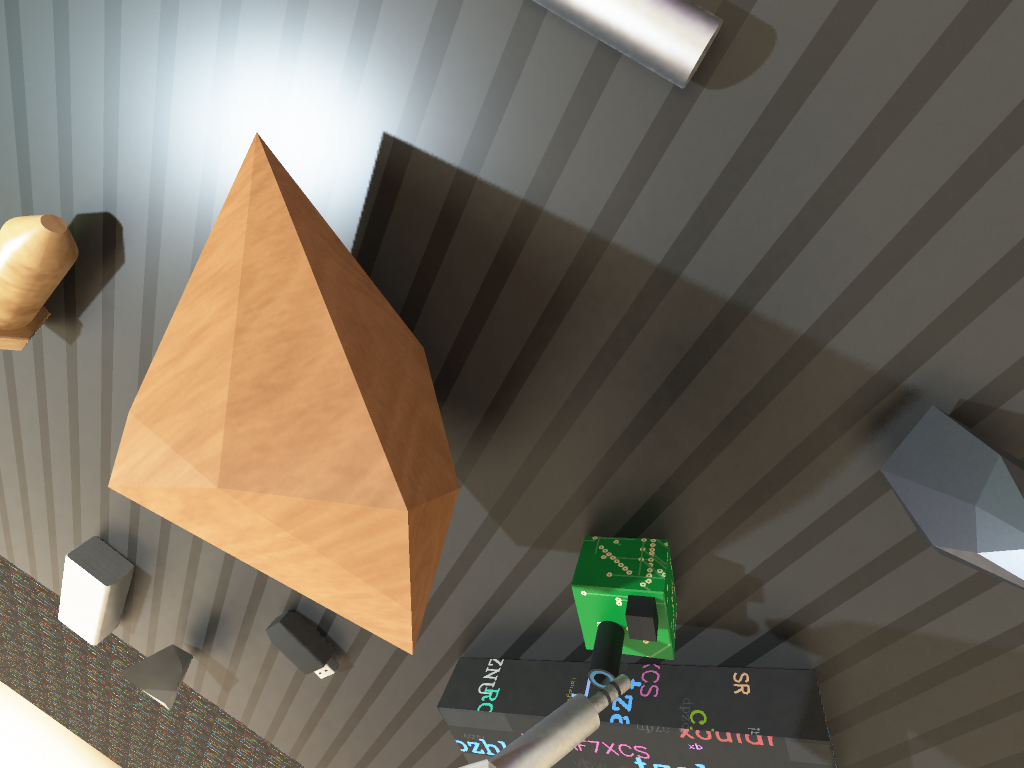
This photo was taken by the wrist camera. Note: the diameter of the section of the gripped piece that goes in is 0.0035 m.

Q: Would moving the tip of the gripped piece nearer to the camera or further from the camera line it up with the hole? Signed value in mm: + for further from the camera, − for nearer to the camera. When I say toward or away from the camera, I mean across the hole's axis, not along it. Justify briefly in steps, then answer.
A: Tip at [626, 680], hole at [602, 679]
Gap along the axis ≈ 0.8 mm
Pushed straight in, it lands at [627, 676]
Its miss has a component of 9.8 px nearer to the camera
Scale that way ≈ 2.56 px/mm
Offset = 9.8 / 2.56 = 3.8 mm
So: 3.8

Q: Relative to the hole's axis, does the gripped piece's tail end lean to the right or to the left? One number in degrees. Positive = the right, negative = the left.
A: -34

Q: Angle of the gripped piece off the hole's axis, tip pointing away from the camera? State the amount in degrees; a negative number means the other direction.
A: 7

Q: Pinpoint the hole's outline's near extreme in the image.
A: [603, 674]

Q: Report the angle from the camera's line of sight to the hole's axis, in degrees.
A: 55°

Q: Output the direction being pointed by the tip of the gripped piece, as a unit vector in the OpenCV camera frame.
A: [0.79, -0.18, 0.58]

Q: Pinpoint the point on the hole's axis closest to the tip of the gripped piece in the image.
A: [601, 682]
